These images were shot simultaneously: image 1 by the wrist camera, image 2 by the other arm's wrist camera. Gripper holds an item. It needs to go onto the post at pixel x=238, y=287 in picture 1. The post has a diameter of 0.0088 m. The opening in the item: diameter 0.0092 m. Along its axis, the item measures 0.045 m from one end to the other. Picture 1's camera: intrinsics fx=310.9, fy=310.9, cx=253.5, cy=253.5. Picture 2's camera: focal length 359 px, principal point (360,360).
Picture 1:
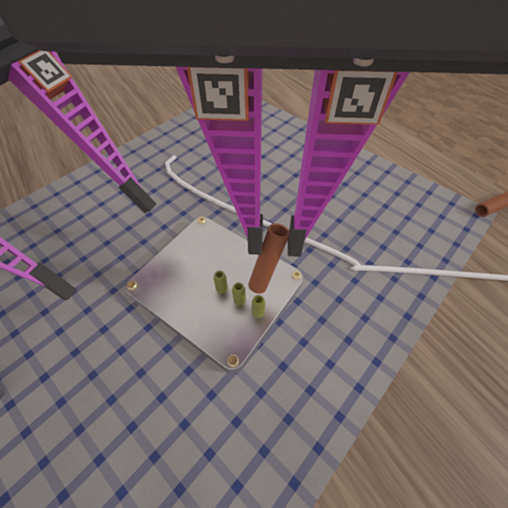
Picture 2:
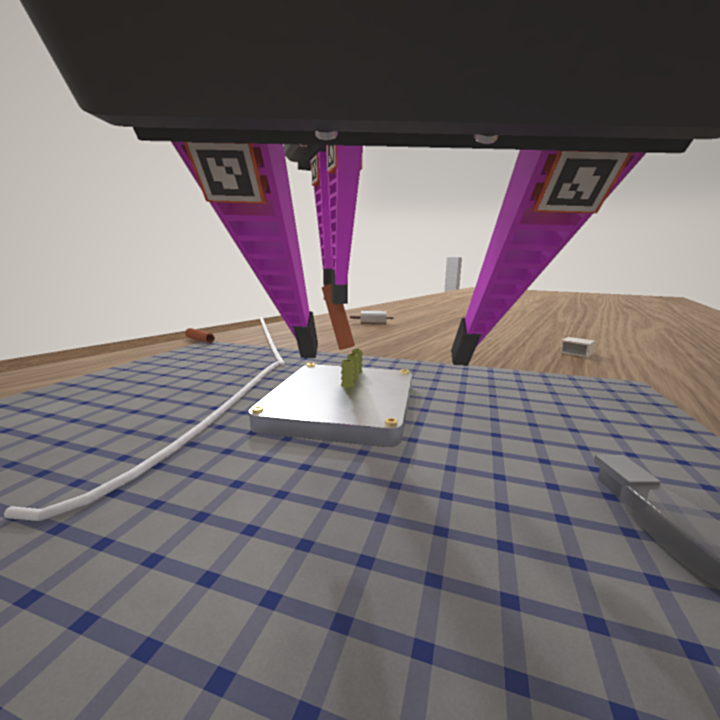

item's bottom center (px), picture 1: (257,286)
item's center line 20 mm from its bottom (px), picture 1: (266,264)
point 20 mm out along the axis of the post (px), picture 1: (236,269)
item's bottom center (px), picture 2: (347,347)
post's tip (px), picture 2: (352,354)
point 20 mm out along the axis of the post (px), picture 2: (352,325)
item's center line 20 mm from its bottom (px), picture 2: (339,320)
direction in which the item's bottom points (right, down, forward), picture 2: [0.27, 0.96, 0.11]
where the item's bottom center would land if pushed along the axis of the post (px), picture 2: (347,350)
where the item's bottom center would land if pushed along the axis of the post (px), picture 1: (257,288)
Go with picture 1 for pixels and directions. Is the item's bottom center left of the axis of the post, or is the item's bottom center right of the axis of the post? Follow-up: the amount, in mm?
12 mm right
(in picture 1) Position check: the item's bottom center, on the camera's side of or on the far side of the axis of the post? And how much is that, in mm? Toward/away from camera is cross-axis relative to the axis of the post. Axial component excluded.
1 mm to the camera's side
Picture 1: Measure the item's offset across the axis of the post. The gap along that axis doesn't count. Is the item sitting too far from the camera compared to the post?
No
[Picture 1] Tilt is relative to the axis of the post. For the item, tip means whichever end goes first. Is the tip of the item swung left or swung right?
It's swung left.
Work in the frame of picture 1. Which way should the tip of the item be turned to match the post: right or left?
Right
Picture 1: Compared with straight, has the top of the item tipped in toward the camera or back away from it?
It has tipped 11 degrees back away from the camera.
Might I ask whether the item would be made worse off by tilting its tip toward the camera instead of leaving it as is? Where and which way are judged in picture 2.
Yes
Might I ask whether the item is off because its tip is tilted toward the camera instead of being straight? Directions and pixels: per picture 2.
Yes
